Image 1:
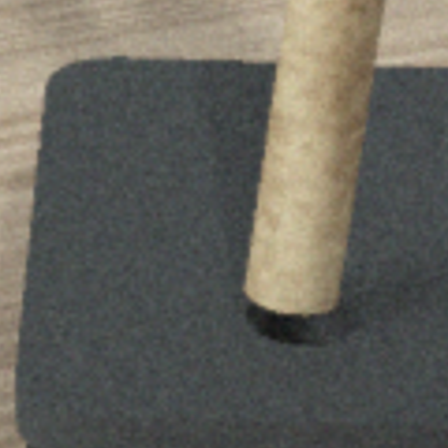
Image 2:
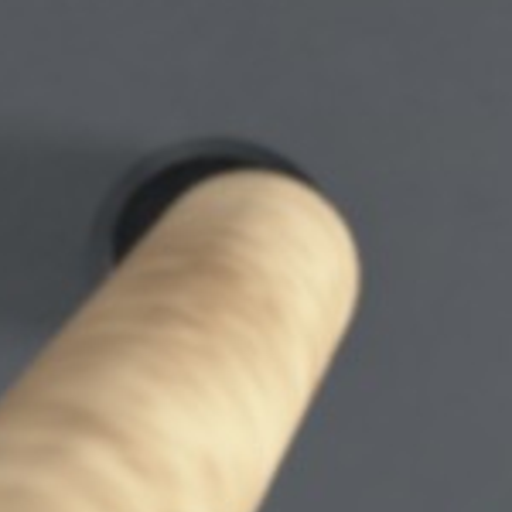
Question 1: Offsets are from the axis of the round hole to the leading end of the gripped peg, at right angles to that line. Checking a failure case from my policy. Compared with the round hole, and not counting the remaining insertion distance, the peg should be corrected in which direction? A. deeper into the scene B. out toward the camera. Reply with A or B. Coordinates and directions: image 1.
A

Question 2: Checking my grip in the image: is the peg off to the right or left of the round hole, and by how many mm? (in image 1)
Left, 1.1 mm

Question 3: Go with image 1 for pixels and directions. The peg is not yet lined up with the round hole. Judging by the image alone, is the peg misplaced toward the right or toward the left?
Toward the left

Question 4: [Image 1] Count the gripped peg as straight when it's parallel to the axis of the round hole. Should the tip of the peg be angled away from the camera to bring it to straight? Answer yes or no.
yes

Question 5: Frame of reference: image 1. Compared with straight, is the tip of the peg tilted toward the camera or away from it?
The tip is tilted 4° toward the camera.

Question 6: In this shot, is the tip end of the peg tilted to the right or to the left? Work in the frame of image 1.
It's tilted to the left.

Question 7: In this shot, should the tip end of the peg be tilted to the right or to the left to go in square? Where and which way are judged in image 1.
It should be tilted to the right.

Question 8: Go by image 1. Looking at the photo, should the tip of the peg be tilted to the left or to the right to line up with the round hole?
To the right.
